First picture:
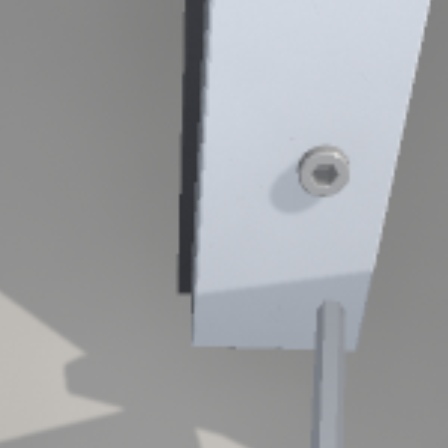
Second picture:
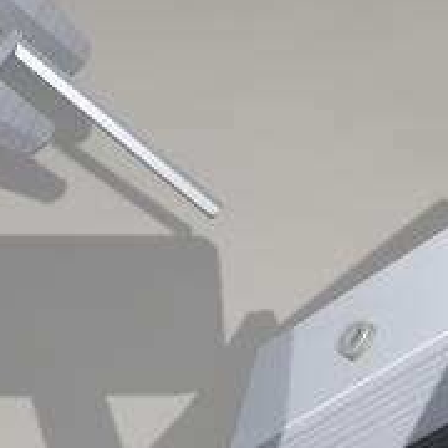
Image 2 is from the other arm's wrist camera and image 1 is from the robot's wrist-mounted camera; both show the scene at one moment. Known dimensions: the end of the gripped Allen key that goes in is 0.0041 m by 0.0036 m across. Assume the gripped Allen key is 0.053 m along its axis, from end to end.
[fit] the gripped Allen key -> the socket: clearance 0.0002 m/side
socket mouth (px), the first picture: [324, 175]
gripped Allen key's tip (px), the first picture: [331, 309]
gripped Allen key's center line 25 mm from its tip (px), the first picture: [327, 436]
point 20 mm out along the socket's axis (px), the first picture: [336, 244]
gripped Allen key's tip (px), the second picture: [217, 212]
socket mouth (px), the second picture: [353, 337]
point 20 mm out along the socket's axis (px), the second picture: [282, 287]
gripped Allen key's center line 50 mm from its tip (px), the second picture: [14, 45]
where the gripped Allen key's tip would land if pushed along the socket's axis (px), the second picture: [366, 318]
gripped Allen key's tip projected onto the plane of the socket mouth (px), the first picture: [307, 156]
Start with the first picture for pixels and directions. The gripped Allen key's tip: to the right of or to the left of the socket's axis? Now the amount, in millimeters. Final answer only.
left, 2 mm
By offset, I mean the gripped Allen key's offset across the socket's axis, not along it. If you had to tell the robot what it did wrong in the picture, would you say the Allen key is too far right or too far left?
I'd say it's too far left.
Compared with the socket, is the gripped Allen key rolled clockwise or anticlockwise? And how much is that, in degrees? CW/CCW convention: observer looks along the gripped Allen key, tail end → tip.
Unclear from this view: somewhere between 2 degrees clockwise and 33 degrees anticlockwise. A closer look or another angle would help.
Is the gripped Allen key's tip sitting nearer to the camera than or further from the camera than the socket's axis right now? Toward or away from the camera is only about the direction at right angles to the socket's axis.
nearer
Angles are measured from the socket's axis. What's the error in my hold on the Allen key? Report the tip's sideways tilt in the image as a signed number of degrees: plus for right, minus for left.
7°
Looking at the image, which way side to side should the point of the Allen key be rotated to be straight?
Left
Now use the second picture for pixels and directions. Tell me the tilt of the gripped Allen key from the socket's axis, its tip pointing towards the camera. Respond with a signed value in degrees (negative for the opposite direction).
6
